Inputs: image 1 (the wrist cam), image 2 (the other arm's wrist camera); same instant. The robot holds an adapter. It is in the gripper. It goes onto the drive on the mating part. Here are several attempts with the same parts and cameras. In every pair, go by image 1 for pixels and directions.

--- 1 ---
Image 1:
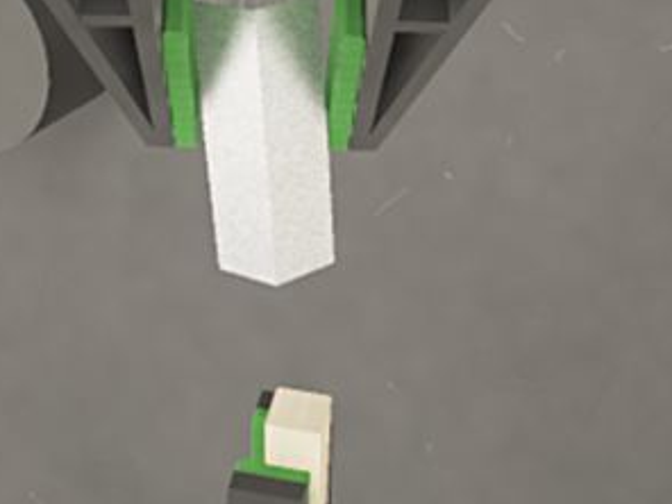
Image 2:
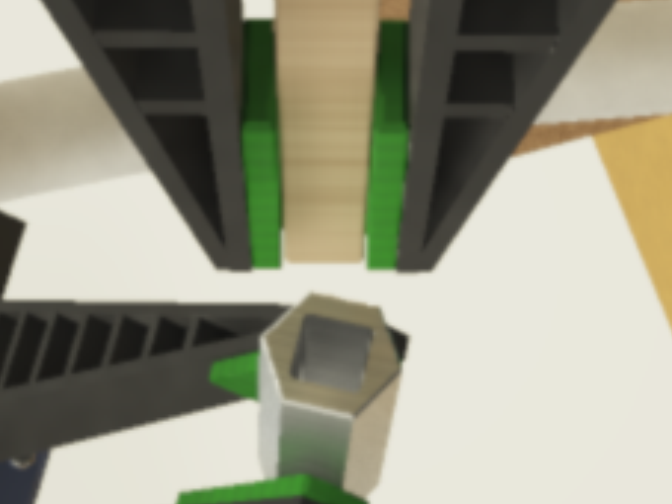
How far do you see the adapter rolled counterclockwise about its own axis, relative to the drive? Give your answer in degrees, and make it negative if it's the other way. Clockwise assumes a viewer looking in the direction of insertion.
13
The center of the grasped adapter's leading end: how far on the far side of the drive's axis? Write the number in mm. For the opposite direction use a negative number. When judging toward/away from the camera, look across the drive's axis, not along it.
1.4
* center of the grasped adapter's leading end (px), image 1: (276, 247)
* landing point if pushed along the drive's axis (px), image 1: (272, 401)

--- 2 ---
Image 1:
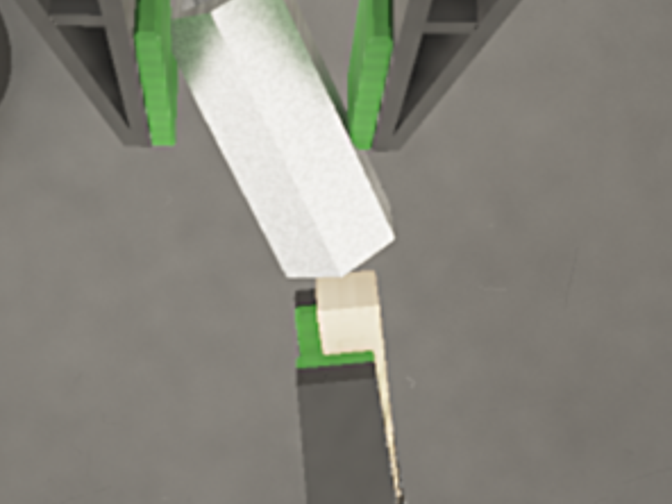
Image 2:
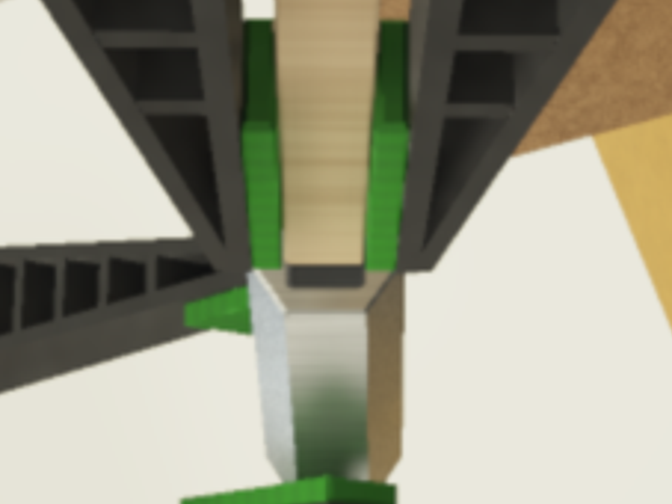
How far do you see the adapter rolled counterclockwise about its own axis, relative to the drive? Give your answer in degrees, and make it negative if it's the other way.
0
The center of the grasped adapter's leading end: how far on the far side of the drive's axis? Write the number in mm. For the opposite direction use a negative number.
0.2
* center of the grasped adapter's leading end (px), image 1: (340, 242)
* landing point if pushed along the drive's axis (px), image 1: (346, 289)

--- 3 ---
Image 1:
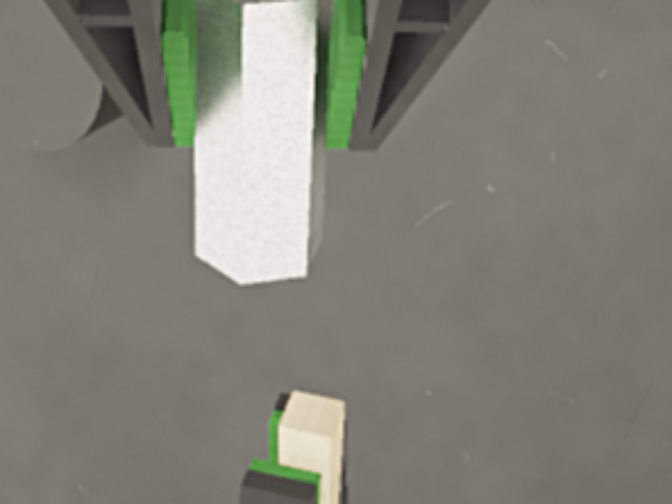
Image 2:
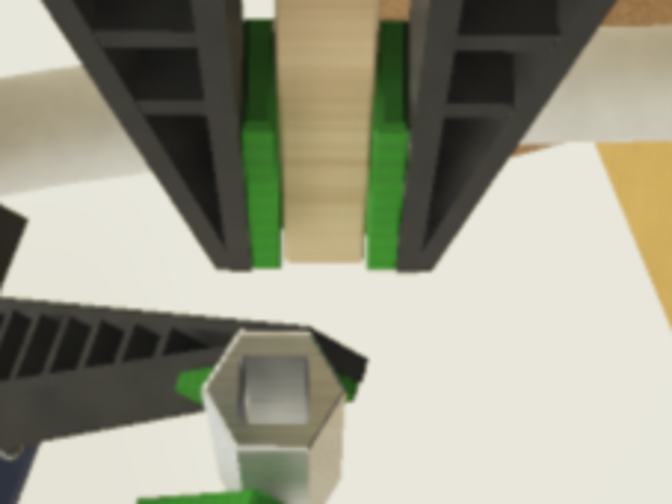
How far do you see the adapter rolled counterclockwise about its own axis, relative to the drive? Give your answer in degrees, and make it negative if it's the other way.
0
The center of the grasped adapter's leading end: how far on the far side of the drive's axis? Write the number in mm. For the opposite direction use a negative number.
-3.1
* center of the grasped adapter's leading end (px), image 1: (259, 249)
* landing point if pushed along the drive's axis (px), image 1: (256, 430)

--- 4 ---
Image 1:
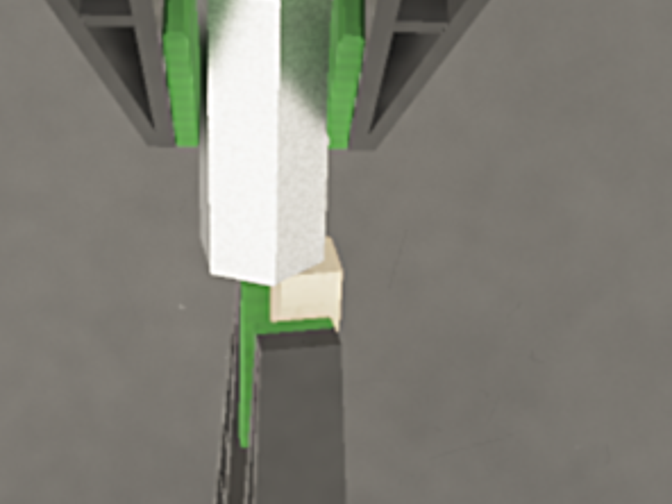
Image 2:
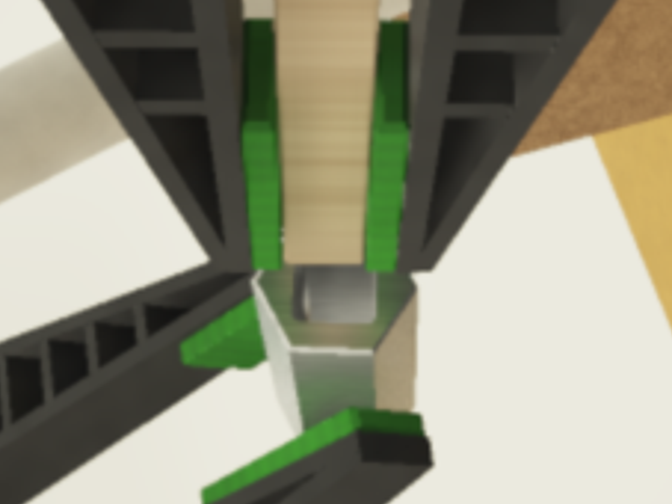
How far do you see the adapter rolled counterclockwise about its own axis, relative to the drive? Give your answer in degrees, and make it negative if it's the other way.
3
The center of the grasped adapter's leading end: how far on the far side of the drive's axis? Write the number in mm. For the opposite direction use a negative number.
0.0
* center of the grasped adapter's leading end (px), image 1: (261, 251)
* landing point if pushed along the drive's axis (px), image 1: (261, 254)

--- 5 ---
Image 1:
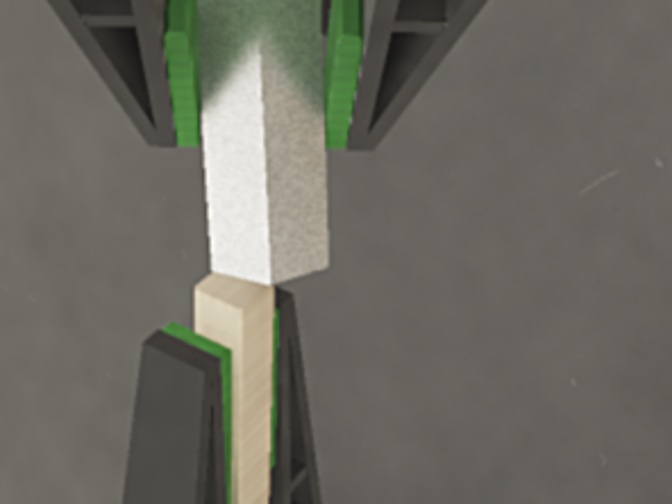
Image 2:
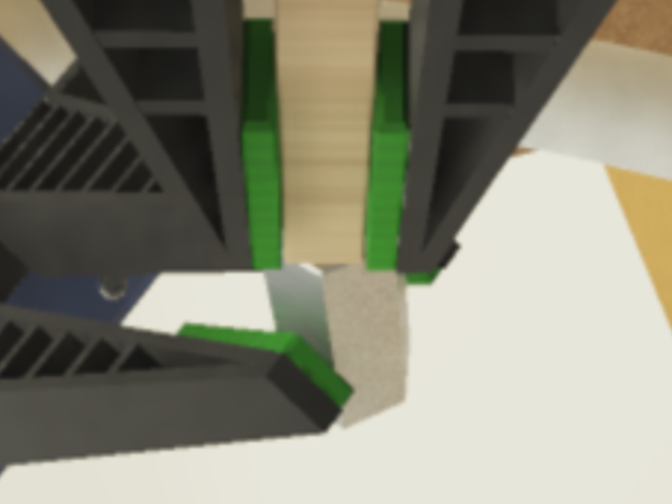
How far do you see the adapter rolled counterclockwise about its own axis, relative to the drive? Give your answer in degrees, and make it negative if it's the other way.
34
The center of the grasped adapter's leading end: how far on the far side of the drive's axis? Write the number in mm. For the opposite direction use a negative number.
-2.3
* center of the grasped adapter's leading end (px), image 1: (270, 255)
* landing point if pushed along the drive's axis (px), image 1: (269, 298)
